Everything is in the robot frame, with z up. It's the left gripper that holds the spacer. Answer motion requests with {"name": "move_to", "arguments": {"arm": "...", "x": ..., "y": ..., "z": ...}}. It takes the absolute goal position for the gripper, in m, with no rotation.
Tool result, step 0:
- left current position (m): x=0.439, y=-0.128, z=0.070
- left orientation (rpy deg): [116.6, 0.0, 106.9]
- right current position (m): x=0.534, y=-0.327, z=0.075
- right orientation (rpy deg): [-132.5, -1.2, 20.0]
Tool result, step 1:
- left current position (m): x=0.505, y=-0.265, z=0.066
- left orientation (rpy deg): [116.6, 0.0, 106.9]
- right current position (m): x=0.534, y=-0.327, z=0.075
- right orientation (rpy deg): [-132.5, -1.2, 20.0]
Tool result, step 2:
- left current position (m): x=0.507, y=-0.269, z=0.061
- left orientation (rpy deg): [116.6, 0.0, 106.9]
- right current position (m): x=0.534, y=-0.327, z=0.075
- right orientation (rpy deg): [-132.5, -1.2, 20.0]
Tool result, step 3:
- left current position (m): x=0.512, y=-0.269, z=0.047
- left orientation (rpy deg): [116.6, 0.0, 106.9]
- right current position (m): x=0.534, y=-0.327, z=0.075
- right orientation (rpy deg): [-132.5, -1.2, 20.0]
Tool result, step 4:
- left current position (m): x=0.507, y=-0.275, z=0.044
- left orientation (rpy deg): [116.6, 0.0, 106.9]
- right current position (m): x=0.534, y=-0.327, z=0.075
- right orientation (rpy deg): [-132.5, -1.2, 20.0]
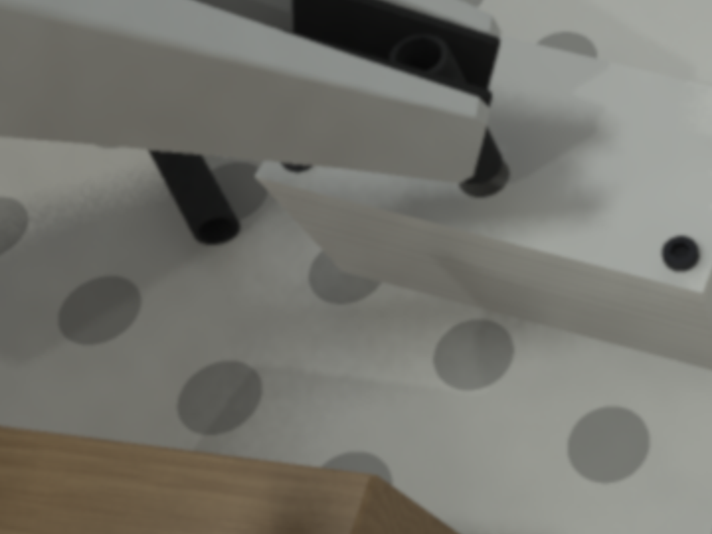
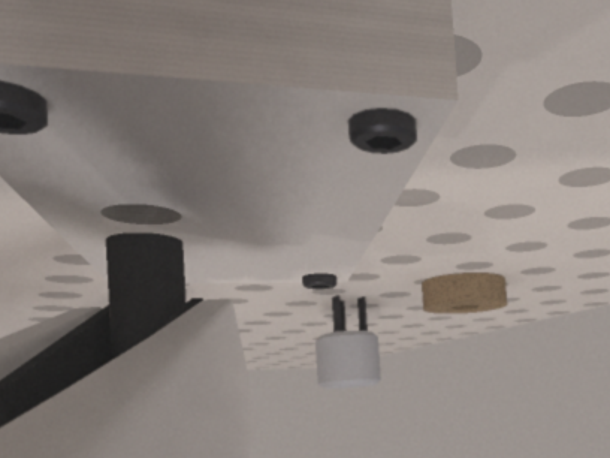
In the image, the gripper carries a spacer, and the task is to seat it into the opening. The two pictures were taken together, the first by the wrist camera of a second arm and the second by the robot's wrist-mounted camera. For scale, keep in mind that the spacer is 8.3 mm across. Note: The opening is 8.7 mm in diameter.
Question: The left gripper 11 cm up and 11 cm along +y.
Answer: {"name": "move_to", "arguments": {"arm": "left", "x": 0.507, "y": -0.165, "z": 0.154}}
